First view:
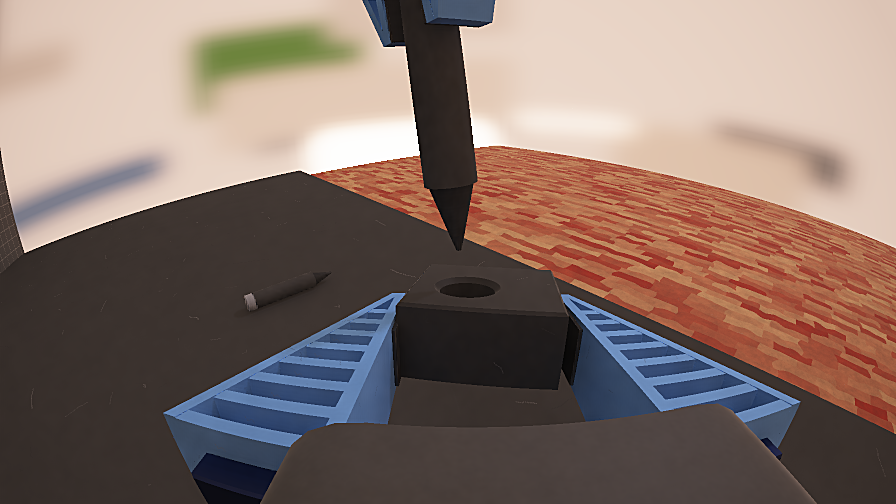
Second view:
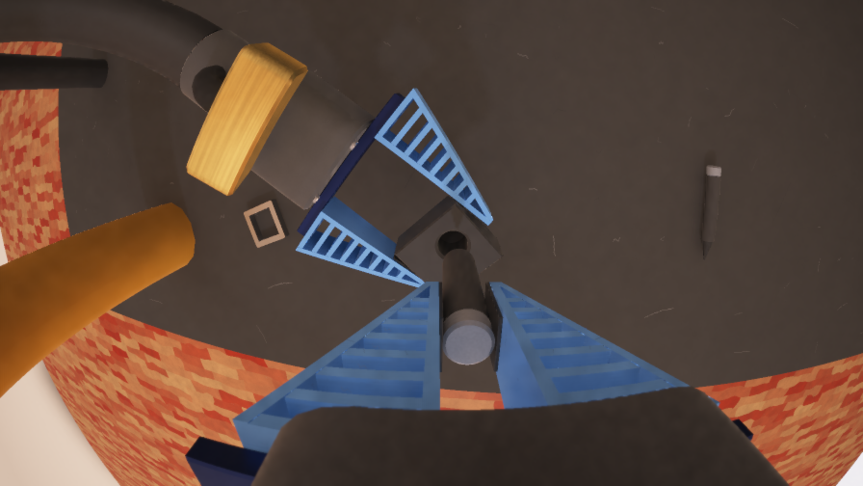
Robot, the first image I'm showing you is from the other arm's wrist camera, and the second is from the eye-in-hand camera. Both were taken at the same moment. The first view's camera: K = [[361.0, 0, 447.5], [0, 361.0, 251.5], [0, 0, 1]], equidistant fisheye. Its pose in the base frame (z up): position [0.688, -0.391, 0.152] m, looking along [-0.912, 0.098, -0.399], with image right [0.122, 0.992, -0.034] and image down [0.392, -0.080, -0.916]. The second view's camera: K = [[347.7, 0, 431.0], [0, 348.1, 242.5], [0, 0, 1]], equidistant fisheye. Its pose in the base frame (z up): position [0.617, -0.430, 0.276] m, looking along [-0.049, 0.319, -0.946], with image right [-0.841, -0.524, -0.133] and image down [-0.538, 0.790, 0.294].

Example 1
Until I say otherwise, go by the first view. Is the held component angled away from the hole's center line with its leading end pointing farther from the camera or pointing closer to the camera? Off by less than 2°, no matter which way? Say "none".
Farther
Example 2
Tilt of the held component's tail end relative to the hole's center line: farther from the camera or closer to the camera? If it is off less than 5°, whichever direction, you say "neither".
Closer
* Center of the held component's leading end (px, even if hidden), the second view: (457, 251)
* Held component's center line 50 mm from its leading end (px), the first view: (436, 68)
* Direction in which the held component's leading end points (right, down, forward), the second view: [0.03, -0.27, 0.96]
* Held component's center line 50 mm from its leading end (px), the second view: (462, 291)
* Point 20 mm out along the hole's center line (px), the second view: (454, 264)
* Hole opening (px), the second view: (453, 245)
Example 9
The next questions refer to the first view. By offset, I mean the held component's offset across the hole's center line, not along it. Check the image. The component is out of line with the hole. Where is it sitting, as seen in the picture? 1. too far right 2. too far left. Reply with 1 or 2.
2
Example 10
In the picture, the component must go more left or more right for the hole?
More right
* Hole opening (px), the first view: (467, 286)
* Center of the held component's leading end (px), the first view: (458, 249)
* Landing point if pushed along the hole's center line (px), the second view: (456, 242)
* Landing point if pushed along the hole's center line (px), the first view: (458, 286)
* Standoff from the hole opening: 11 mm
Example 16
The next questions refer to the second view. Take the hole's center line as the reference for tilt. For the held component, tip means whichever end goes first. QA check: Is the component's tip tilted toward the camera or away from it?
The tip is tilted 10° away from the camera.
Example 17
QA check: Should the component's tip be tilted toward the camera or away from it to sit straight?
The tip should be tilted 10° toward the camera.
